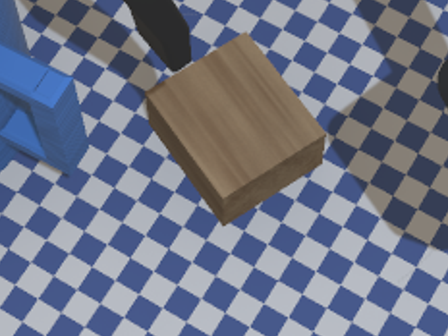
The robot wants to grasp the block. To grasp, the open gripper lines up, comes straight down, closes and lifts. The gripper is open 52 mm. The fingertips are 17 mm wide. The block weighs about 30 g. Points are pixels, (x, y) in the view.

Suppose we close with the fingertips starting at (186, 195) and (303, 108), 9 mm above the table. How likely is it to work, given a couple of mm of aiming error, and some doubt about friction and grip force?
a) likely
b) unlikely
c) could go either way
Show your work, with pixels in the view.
Way in: clear.
The fingers overlap it by 17 mm from their tips.
Width at the pads: 42 mm
Once gripped, the pads press on it about 5° from head-on.
Weight: about 30 g
Center of mass: (234, 128), 8 mm horizontally from the middle of where it's gripped
The pads can hold that.
Answer: a
